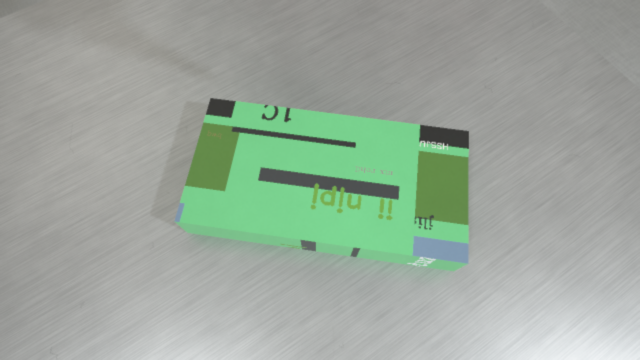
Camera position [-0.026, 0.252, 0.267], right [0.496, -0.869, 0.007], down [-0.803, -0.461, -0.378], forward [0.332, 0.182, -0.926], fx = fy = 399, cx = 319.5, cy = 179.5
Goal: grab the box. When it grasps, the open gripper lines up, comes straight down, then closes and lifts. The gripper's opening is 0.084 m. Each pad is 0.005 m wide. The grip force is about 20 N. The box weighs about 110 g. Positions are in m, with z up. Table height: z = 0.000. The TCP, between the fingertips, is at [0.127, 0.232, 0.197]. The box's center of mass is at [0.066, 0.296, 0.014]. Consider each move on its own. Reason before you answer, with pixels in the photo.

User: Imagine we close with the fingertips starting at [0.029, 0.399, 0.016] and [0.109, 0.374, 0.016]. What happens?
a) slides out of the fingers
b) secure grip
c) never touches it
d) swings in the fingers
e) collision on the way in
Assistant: Open fingertips: [171, 154] and [265, 86]
Their height above the table: 0.016 m
Way in: clear.
The fingers overlap it by 0.011 m from their tips.
They meet a corner or a slope.
That's too steep for friction to hold.
Answer: a

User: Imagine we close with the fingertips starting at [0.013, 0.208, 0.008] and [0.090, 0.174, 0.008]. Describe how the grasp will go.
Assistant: Open fingertips: [410, 320] and [505, 241]
Their height above the table: 0.008 m
Way in: clear.
Between the pads: nothing. They close 0.003 m to the side of it.
Answer: The fingers miss it, and close on air.
